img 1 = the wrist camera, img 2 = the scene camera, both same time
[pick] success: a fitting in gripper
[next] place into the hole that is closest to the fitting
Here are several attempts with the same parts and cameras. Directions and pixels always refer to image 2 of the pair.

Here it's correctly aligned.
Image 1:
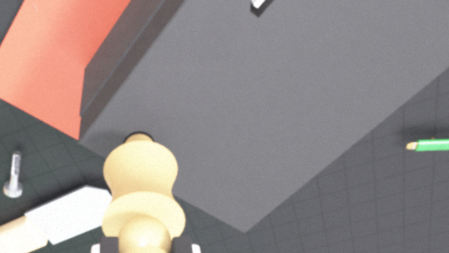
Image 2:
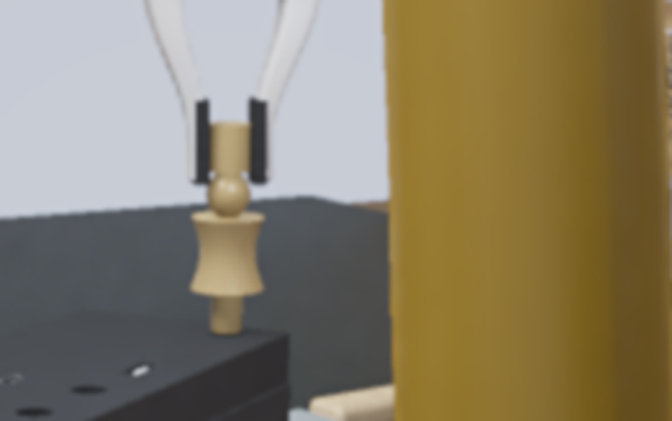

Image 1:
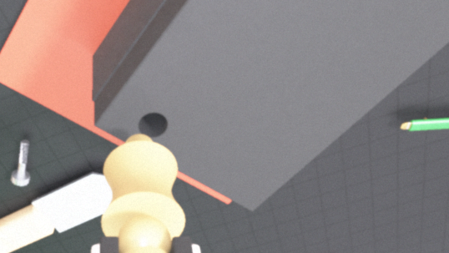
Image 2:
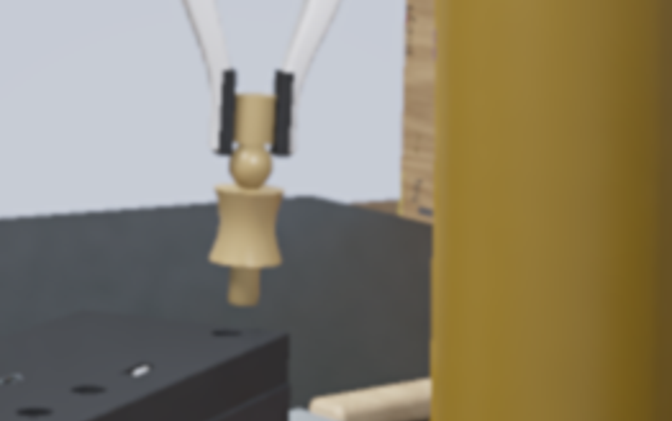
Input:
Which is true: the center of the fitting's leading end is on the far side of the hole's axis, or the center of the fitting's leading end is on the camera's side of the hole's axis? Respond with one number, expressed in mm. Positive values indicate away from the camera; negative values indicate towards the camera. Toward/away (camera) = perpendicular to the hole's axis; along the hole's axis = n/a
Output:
2.3

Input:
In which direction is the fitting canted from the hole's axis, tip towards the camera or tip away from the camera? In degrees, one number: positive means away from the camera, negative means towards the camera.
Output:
0
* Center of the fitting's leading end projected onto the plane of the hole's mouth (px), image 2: (242, 331)
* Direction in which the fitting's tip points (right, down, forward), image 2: [-0.05, 0.98, 0.21]

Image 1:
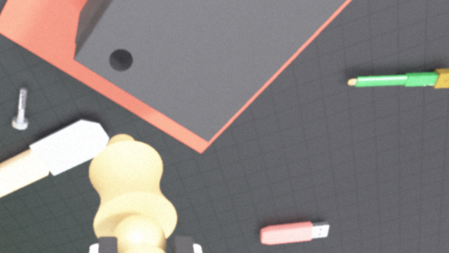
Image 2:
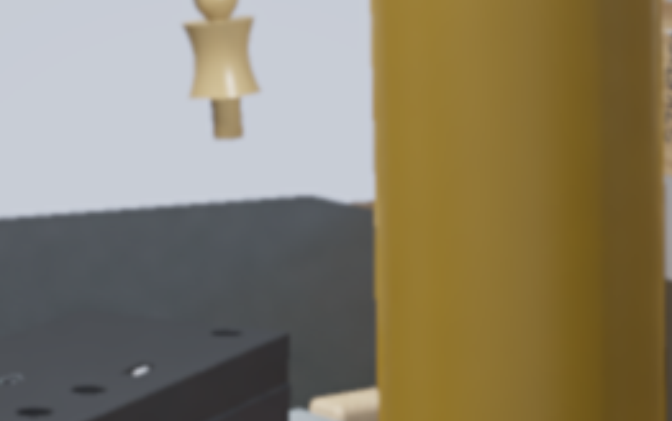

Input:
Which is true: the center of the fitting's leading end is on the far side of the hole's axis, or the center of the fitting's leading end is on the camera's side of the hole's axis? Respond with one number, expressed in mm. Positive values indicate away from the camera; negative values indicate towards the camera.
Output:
0.1

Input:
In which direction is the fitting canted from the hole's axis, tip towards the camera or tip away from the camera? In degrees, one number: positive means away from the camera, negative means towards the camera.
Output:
1
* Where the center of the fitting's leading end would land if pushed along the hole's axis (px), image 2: (226, 332)
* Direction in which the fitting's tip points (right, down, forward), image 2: [0.09, 0.97, 0.22]

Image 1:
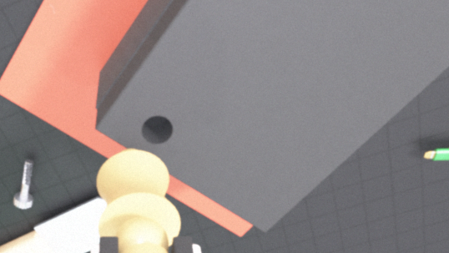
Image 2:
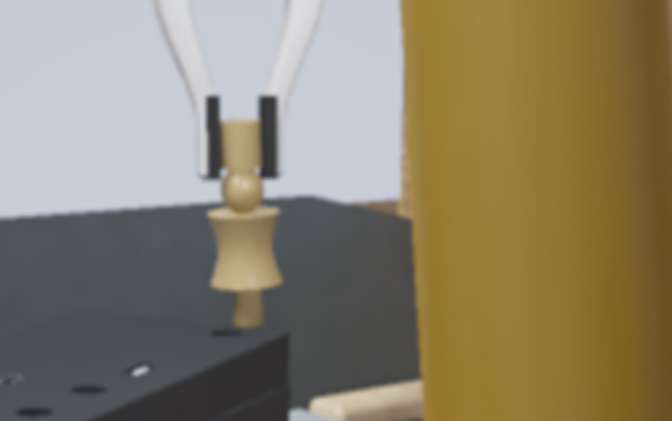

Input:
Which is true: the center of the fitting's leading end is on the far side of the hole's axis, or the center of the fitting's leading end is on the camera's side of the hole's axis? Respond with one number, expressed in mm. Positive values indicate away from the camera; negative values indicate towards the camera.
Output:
12.4

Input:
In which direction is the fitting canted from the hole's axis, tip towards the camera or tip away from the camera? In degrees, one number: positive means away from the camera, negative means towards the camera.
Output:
0
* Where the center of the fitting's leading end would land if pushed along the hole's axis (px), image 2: (248, 325)
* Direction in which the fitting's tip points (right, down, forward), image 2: [0.05, 0.97, 0.22]
